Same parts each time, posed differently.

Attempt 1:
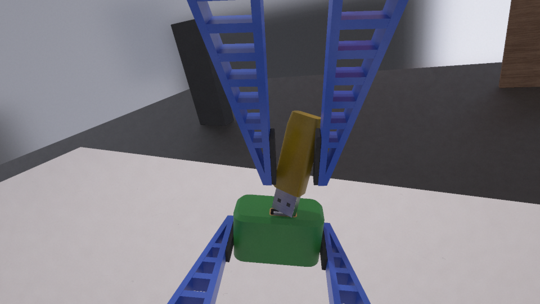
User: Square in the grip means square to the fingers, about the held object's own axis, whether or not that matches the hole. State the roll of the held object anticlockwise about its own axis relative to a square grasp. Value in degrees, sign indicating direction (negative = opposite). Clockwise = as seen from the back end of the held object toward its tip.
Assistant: -29
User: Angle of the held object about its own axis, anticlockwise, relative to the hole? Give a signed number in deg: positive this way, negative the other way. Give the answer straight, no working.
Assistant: -30
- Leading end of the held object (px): (283, 211)
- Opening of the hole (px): (283, 212)
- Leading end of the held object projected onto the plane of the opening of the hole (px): (283, 214)

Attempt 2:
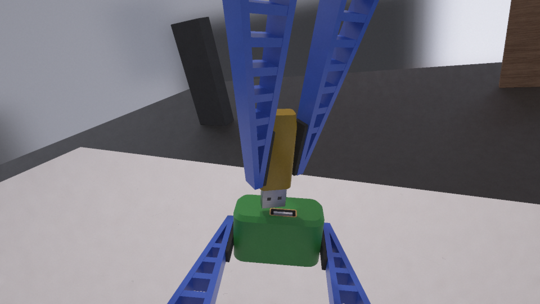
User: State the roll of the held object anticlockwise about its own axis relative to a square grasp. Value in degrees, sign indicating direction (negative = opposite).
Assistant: -26
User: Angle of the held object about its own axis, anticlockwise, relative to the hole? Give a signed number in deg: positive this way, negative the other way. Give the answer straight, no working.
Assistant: 16
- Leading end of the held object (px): (272, 204)
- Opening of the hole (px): (283, 212)
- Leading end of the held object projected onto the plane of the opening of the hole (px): (272, 210)

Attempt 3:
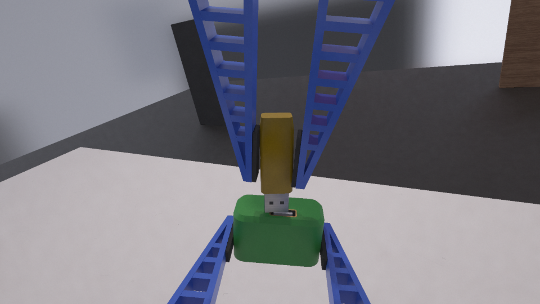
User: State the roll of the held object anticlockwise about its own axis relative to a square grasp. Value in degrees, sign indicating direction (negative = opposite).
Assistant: 11
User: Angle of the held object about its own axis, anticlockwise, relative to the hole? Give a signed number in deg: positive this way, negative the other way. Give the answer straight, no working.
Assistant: 7
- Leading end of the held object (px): (276, 209)
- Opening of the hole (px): (283, 212)
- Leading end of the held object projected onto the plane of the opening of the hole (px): (276, 211)

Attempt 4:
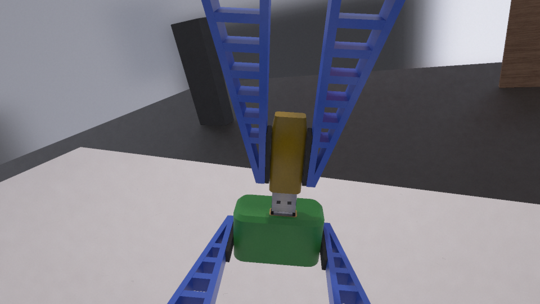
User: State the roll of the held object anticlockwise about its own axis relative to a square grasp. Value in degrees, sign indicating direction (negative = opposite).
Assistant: 0
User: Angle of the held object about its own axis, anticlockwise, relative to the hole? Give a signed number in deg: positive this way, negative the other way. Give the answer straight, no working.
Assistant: 0
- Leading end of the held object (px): (283, 209)
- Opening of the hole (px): (283, 212)
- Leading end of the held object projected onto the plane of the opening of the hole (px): (283, 212)

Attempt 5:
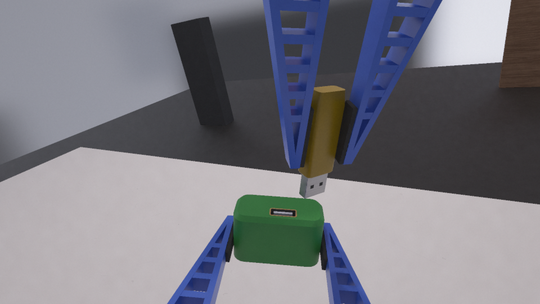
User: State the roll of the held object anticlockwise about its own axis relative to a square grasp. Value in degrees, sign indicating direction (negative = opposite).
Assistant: 18
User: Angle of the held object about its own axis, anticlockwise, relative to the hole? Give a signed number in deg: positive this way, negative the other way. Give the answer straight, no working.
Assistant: 36
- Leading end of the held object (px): (311, 193)
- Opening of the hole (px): (283, 212)
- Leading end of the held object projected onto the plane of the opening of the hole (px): (308, 219)

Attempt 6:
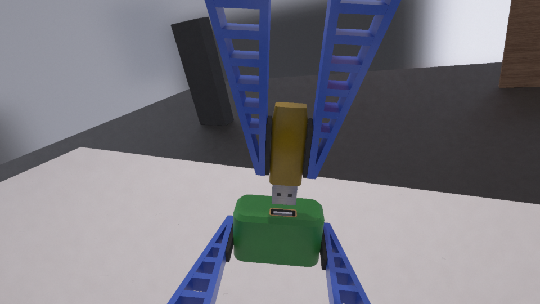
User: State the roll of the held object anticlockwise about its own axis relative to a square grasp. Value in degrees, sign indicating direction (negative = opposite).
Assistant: 0
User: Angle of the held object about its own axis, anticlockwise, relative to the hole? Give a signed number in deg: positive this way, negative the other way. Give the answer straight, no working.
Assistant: 0
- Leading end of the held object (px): (283, 202)
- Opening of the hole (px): (283, 212)
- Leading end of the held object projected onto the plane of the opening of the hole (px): (283, 212)

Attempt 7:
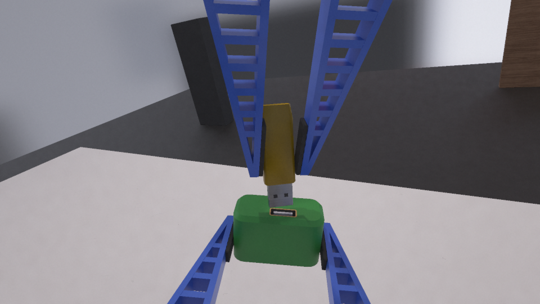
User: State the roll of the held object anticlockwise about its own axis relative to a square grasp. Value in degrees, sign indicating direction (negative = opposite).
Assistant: 0
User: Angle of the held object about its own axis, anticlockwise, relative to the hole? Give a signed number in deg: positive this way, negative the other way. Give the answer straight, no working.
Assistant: 12
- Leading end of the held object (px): (280, 204)
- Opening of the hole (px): (283, 212)
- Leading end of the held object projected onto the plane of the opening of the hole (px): (280, 212)
